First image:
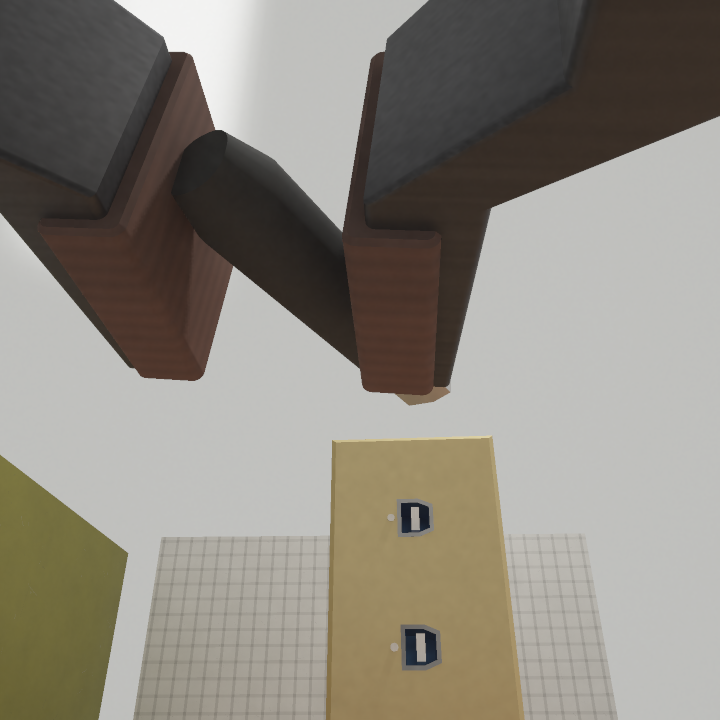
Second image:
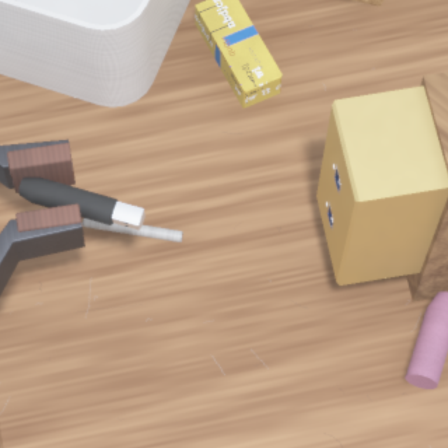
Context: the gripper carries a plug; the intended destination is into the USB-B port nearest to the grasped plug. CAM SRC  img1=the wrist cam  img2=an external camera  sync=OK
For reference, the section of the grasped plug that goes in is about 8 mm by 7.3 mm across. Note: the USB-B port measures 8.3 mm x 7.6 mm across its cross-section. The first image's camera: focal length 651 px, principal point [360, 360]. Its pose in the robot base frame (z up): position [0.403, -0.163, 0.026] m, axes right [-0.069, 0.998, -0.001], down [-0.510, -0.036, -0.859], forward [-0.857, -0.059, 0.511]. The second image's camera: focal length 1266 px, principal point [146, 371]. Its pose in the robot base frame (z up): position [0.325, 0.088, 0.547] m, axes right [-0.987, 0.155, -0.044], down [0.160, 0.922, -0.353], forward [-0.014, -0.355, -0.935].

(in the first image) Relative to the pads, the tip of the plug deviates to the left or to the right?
right
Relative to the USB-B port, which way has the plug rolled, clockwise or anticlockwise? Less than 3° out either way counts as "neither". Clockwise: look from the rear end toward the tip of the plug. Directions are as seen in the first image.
clockwise
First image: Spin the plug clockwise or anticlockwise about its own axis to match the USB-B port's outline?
anticlockwise
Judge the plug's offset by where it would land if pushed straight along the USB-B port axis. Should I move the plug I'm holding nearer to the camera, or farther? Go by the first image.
I should move it farther.
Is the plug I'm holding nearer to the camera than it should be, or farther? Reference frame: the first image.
It's nearer than it should be.
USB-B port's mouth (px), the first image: [415, 517]
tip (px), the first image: [431, 380]
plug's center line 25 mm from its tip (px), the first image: [348, 303]
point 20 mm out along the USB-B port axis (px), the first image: [415, 492]
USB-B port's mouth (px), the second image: [337, 180]
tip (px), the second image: [142, 220]
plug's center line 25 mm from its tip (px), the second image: [85, 204]
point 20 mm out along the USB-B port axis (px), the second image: [290, 188]
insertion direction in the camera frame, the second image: [0.99, -0.16, 0.01]
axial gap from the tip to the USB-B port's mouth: 82.9 mm
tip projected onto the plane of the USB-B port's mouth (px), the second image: [338, 188]
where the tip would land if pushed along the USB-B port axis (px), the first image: [423, 528]
